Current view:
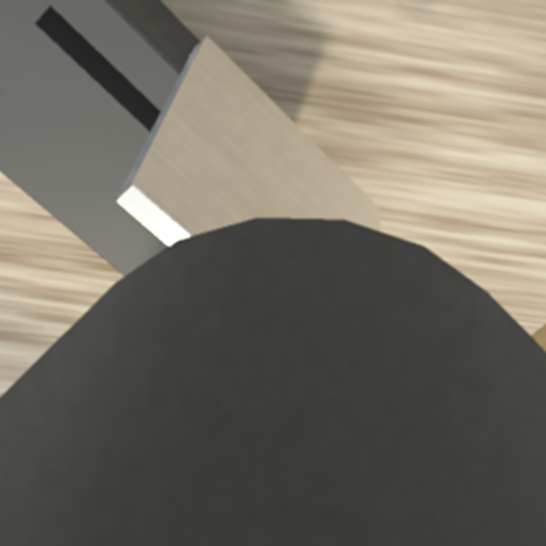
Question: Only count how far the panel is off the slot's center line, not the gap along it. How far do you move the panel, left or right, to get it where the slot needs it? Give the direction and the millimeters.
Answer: 29.2 mm left

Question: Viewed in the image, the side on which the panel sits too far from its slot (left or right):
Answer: Right

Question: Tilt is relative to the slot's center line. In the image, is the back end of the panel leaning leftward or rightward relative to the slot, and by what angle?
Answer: Leftward, 2.3°

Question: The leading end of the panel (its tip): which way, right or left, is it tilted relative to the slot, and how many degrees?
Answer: Right, 2.3°

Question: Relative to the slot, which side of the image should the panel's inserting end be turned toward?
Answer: Left

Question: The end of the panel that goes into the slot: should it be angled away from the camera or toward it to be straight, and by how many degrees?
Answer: Away from the camera, 2.2°

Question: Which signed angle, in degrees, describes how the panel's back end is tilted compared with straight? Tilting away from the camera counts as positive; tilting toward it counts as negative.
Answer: +2.2°
